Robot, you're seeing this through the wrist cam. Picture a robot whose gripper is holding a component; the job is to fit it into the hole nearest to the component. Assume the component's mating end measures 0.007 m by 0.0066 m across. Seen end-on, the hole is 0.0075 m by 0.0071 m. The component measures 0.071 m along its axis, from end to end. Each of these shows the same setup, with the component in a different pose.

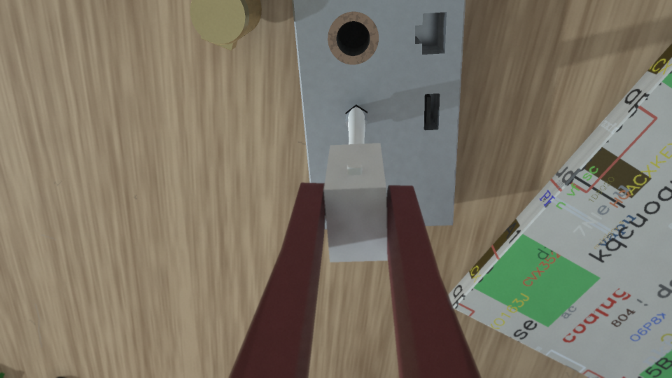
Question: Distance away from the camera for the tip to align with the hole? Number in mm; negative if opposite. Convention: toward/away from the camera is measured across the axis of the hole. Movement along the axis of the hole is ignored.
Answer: -0.2
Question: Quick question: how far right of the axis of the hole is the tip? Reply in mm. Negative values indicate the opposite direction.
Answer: 0.0
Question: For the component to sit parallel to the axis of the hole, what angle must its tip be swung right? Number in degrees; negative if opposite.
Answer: 0
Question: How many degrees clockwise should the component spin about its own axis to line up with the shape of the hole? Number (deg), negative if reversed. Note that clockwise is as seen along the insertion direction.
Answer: 0
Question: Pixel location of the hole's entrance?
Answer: (356, 115)
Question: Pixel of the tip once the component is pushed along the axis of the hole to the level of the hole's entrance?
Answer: (356, 116)

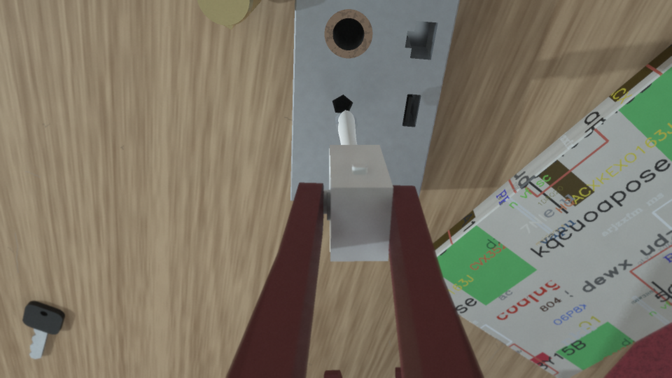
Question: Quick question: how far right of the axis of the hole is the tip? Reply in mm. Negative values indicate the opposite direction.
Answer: 1.5
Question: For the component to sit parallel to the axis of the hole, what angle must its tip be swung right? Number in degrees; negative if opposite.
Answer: 4
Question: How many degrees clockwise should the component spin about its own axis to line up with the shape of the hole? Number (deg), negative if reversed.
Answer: 4
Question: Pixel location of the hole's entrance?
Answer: (342, 104)
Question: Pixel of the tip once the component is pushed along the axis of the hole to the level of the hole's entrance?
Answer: (346, 105)

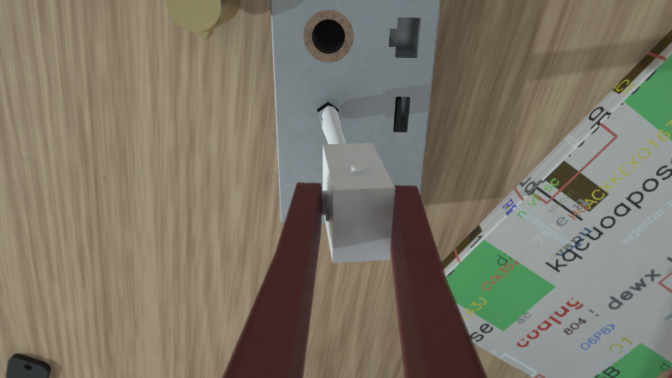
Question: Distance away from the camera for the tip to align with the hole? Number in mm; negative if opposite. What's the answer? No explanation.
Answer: 0.1
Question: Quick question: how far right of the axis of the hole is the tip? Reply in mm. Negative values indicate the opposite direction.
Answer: 0.2
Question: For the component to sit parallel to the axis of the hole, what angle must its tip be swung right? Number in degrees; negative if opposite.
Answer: 8
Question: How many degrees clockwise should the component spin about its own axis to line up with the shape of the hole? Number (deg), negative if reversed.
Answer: 0
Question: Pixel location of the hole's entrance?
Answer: (328, 113)
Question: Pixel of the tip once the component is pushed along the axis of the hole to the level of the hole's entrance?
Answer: (328, 113)

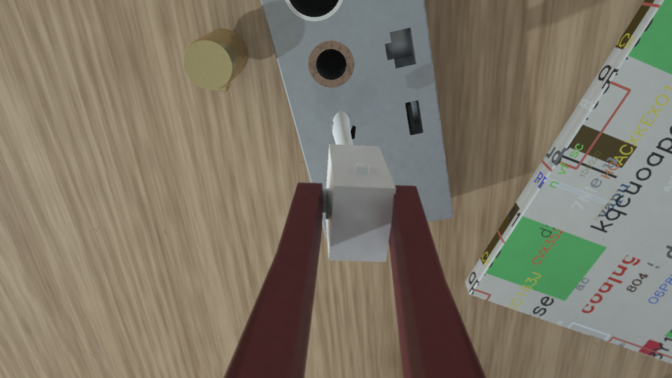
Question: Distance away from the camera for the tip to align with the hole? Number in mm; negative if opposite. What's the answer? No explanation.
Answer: 7.8
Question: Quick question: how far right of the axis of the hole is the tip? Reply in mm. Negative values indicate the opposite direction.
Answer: -2.7
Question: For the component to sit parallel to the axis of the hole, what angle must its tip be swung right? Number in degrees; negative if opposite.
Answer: 5
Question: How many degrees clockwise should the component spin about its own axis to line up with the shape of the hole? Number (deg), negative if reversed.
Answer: -17
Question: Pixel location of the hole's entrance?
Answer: (346, 131)
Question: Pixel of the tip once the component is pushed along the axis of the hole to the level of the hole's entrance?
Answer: (340, 110)

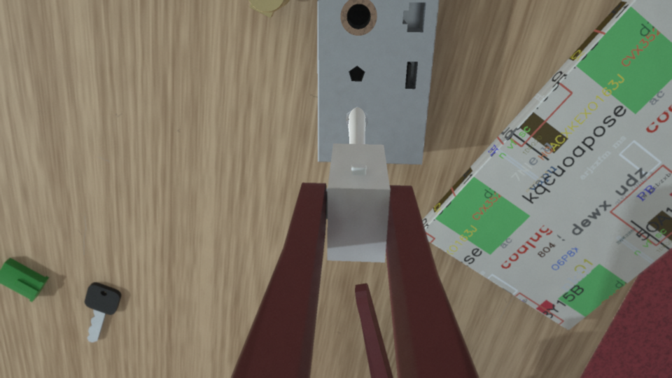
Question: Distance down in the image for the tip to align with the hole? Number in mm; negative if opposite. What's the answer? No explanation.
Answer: 0.0
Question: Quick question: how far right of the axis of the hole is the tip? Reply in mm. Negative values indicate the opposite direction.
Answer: 0.0
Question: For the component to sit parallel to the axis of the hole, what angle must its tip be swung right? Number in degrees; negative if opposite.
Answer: 0
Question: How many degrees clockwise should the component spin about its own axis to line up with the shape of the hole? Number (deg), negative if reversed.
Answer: 0
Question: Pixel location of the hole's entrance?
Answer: (356, 74)
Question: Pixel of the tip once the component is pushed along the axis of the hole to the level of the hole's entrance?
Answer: (356, 74)

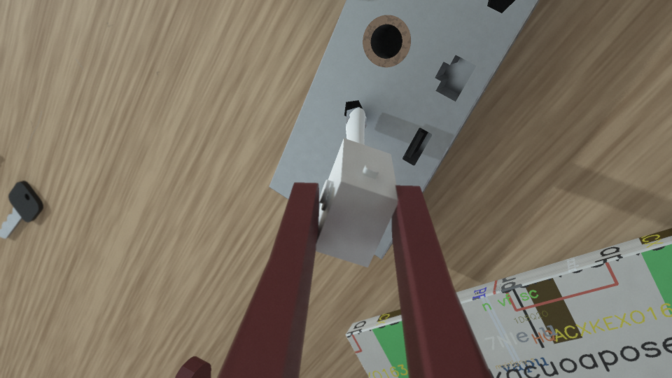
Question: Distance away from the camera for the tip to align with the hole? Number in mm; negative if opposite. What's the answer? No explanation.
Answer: 1.1
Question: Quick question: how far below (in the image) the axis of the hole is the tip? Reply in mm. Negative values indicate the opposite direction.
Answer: 2.1
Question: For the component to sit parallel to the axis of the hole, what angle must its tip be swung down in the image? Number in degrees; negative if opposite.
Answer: 16
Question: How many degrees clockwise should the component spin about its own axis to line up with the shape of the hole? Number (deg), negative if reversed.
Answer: 5
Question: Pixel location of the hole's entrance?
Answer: (353, 110)
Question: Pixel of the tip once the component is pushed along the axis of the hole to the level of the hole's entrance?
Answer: (358, 115)

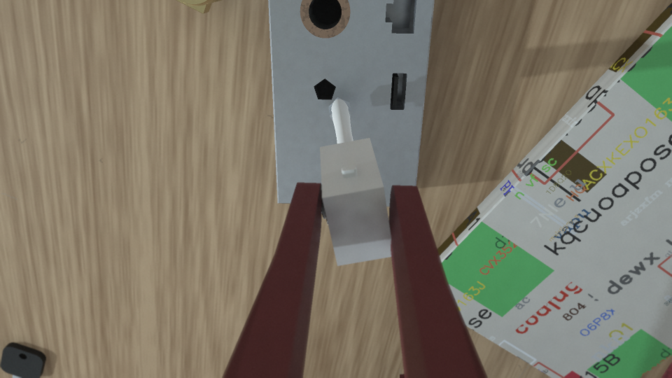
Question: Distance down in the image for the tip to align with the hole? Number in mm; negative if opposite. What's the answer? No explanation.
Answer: -4.2
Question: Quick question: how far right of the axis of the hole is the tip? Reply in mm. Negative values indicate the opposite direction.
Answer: 5.1
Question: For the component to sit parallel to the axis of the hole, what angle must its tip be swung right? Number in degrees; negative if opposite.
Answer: 5
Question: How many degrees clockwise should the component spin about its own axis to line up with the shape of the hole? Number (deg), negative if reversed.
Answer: 11
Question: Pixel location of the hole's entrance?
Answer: (324, 90)
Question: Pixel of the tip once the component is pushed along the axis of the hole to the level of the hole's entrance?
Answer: (340, 102)
